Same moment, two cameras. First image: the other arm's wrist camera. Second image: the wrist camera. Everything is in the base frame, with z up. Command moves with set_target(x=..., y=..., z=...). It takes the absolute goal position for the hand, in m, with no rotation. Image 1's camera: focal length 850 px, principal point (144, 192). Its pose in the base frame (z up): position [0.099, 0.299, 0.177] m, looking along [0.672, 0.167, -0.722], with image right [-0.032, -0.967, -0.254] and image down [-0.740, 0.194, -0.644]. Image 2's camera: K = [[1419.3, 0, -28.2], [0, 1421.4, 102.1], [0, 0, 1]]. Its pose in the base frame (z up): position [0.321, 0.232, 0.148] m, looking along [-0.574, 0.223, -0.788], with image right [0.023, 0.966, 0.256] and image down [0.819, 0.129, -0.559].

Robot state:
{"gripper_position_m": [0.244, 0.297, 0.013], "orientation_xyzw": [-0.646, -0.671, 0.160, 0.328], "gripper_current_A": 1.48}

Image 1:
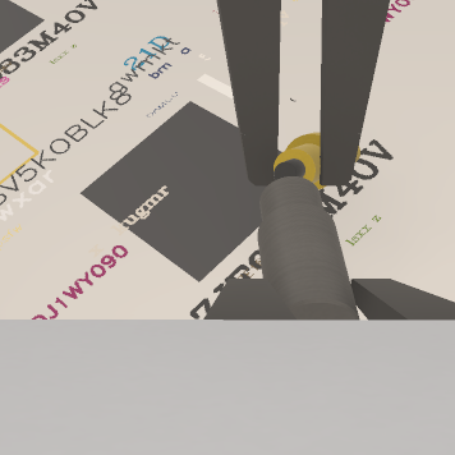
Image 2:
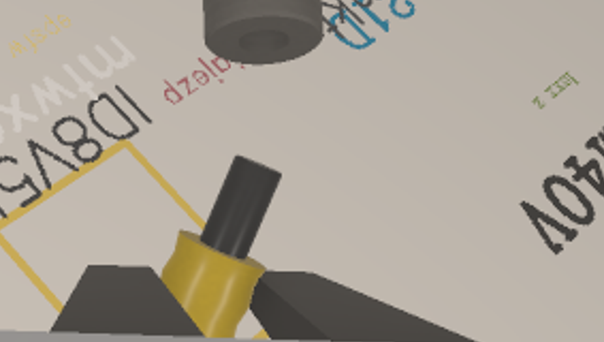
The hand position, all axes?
[0.244, 0.297, 0.013]
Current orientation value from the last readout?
[-0.646, -0.671, 0.160, 0.328]
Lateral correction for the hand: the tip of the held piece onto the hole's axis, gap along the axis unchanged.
set_target(x=0.245, y=0.297, z=0.016)
